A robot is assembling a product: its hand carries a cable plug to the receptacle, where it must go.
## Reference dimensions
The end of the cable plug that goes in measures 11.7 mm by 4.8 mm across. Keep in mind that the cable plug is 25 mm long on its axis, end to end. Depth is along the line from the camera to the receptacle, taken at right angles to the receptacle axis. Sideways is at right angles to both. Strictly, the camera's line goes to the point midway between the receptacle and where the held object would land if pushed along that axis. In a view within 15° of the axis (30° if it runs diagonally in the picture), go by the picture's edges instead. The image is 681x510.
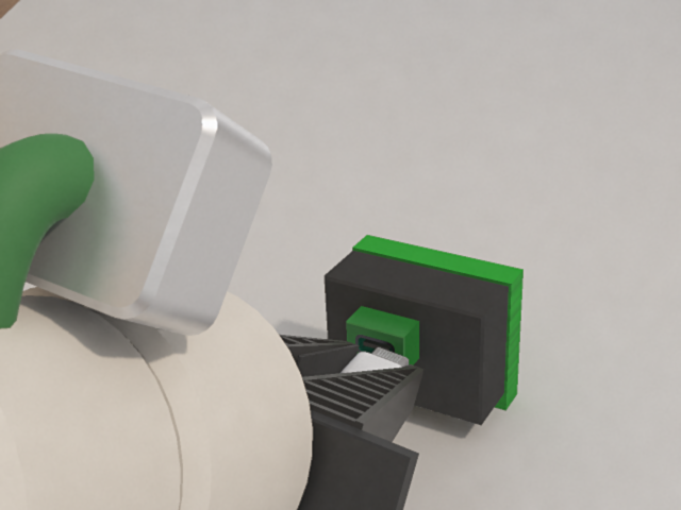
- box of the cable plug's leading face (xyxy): [376, 346, 409, 370]
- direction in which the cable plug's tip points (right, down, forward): [0.51, -0.46, 0.73]
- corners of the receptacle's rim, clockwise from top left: (357, 336), (391, 345), (392, 360), (358, 350)

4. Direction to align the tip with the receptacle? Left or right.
left

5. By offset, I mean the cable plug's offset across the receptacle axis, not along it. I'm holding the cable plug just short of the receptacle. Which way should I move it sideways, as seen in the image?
Left.
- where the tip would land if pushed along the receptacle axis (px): (396, 353)

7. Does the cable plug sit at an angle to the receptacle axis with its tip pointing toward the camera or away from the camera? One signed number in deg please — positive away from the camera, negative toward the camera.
-2
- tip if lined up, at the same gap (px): (371, 352)
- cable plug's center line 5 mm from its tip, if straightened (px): (385, 366)

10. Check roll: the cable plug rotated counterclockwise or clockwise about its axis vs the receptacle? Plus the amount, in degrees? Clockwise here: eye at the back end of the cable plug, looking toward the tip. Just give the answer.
5° clockwise

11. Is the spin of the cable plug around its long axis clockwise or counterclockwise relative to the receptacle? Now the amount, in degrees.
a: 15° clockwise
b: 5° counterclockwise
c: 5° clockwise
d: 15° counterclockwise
c
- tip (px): (392, 358)

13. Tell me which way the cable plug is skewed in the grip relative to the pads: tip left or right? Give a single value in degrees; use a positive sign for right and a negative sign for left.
1
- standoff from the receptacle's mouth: 0.003 m
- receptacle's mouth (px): (375, 348)
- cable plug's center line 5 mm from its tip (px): (385, 366)

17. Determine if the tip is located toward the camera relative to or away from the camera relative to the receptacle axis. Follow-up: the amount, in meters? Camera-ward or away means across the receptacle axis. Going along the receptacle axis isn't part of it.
0.005 m toward
